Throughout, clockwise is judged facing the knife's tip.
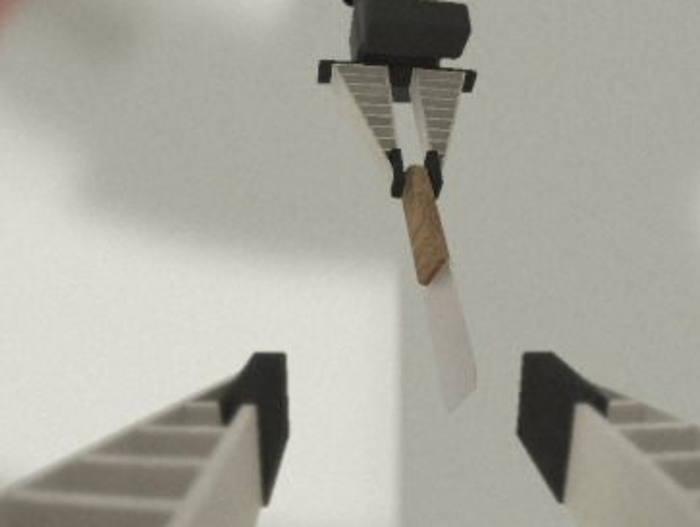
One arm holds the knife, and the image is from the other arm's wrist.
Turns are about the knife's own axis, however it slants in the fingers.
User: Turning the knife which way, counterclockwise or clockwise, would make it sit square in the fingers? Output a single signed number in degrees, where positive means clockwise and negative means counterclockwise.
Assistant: -17
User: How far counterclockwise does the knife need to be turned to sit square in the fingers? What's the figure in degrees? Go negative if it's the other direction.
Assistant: 17
